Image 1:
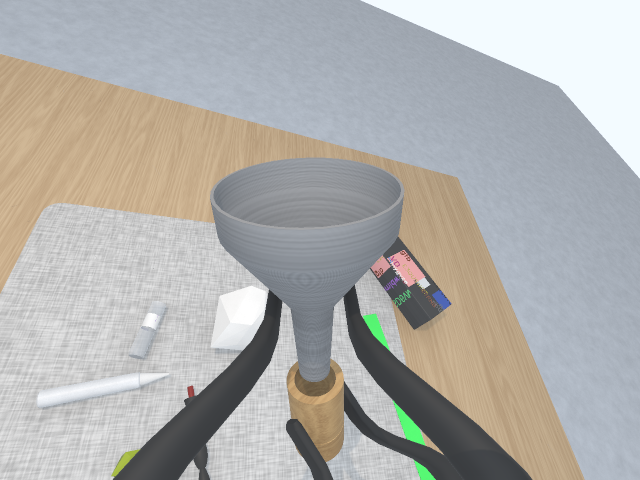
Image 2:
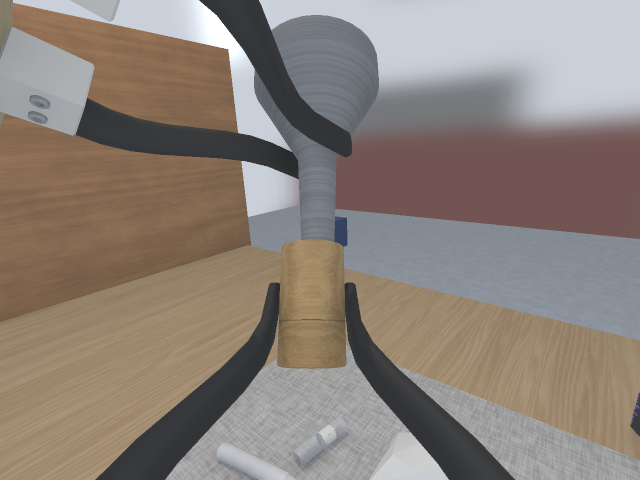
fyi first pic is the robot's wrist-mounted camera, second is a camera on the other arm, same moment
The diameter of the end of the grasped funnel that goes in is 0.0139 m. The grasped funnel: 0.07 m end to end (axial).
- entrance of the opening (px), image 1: (315, 377)
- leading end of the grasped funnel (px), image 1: (314, 368)
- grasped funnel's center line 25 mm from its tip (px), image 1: (312, 317)
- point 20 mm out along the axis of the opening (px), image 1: (312, 337)
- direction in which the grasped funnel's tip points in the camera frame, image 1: [0.02, 0.86, 0.51]
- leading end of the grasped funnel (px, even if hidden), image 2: (317, 244)
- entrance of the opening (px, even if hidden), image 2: (312, 248)
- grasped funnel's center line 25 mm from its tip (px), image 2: (317, 176)
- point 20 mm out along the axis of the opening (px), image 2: (313, 193)
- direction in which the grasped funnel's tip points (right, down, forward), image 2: [0.01, 0.97, -0.26]
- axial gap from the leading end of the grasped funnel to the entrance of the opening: 0.2 cm
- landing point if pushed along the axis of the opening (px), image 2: (317, 250)
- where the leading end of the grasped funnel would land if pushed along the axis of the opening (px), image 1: (314, 372)

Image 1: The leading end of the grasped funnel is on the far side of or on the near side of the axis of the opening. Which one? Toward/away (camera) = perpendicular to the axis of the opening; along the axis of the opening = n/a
far side

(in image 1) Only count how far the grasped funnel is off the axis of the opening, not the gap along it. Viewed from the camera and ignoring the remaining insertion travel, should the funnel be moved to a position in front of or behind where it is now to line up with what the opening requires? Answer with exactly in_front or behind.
in_front

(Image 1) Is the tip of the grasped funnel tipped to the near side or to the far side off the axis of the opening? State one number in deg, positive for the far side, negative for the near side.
+1.9

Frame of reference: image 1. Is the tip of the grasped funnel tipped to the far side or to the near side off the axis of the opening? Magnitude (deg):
far side, 1.9°

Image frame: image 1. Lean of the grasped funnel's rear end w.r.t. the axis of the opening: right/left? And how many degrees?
right, 1.1°

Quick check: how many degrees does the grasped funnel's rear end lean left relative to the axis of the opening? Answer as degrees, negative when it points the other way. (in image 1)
-1.1

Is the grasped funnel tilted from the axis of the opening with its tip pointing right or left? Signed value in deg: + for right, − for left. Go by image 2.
+0.6
